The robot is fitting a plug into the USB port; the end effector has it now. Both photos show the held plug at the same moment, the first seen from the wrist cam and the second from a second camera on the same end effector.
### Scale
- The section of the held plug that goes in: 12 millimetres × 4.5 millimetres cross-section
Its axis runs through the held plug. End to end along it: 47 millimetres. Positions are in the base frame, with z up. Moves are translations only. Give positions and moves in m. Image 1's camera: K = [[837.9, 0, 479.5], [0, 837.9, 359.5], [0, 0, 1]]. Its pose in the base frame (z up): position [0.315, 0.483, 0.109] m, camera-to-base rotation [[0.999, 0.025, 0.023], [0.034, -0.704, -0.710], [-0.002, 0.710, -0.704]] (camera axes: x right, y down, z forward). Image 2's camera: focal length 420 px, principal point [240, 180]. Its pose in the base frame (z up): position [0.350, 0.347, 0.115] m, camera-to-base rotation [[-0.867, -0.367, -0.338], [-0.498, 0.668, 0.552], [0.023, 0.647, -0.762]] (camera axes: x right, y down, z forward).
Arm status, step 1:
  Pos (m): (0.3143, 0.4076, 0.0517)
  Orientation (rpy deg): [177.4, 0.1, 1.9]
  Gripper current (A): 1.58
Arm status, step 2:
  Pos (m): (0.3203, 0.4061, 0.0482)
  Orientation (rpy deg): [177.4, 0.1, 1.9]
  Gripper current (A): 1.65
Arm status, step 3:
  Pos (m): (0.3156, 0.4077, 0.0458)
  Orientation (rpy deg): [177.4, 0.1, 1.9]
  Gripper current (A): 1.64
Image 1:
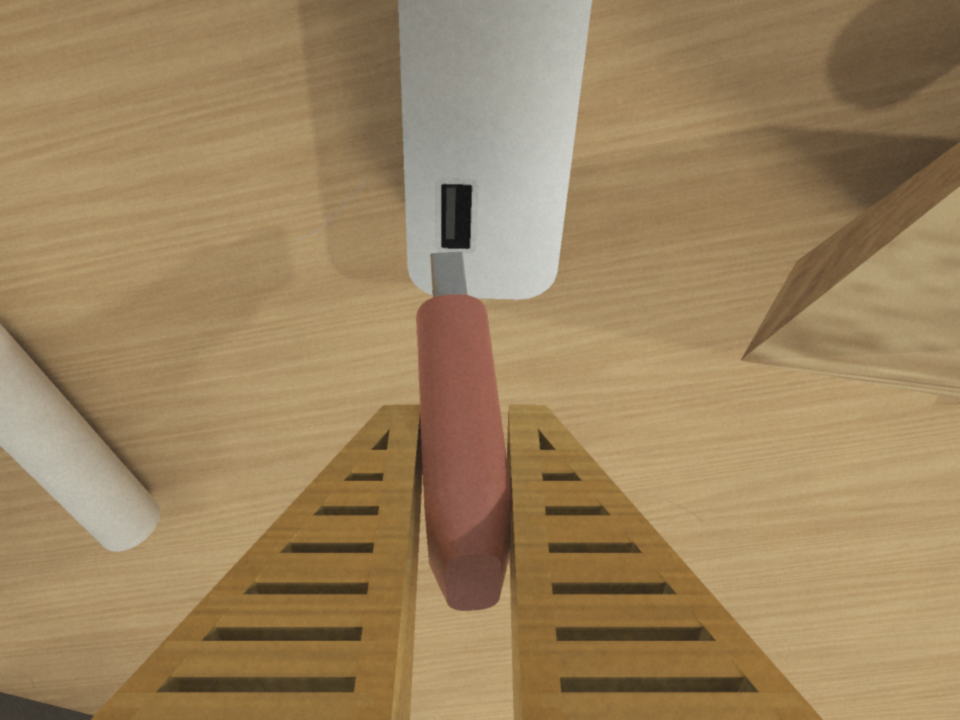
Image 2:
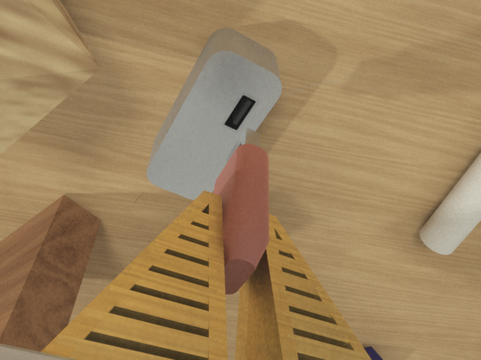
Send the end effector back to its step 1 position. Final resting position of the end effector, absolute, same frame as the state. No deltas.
(0.3143, 0.4076, 0.0517)

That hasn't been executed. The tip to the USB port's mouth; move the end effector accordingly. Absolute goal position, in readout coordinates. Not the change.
(0.3165, 0.4074, 0.0292)

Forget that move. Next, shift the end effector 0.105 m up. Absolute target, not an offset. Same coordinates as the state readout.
(0.3156, 0.4077, 0.1508)

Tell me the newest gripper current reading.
1.64 A
